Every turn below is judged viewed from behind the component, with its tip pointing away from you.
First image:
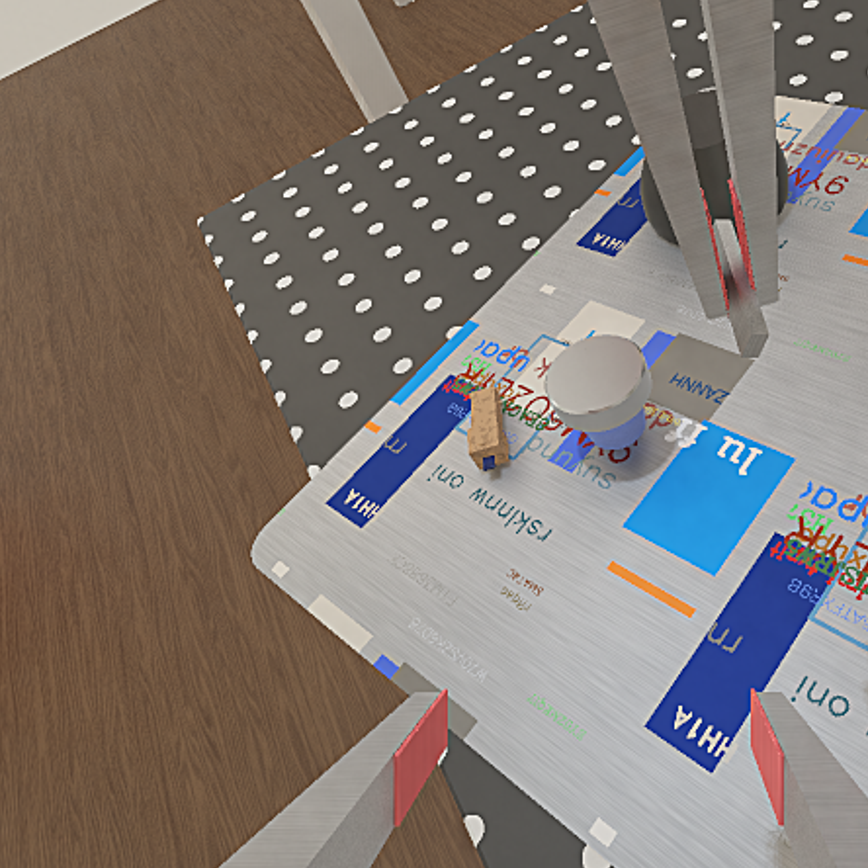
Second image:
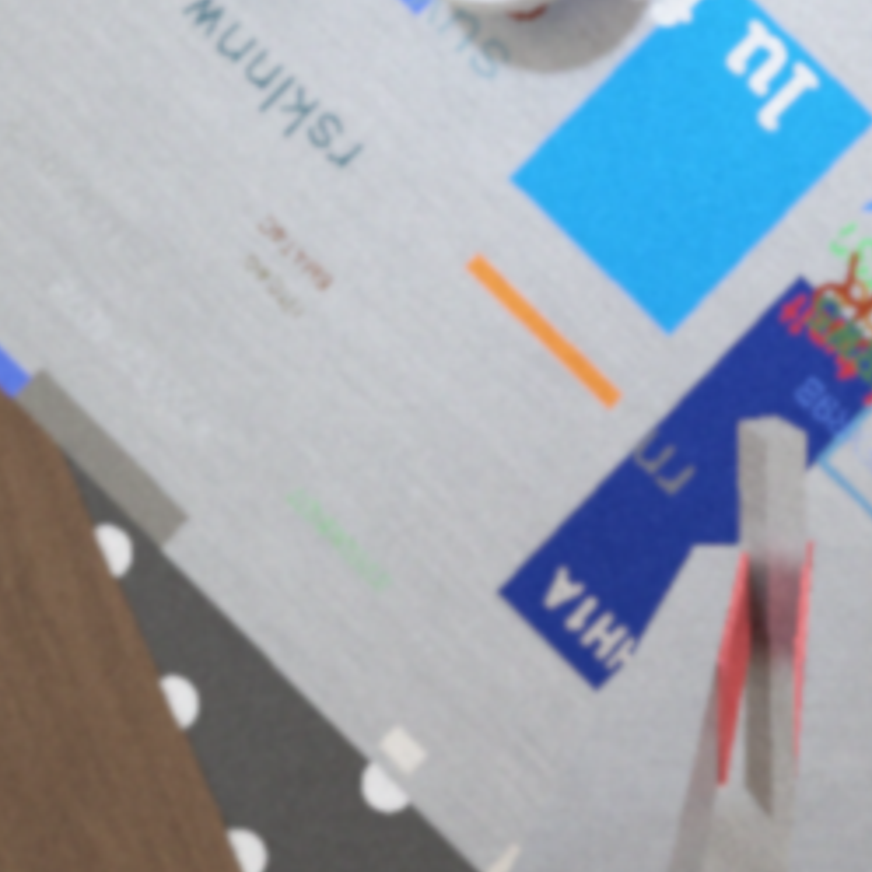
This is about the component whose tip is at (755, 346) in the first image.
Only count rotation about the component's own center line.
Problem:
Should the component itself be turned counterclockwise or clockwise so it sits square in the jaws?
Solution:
Clockwise
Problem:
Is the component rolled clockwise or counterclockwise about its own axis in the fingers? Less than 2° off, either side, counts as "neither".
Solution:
Counterclockwise
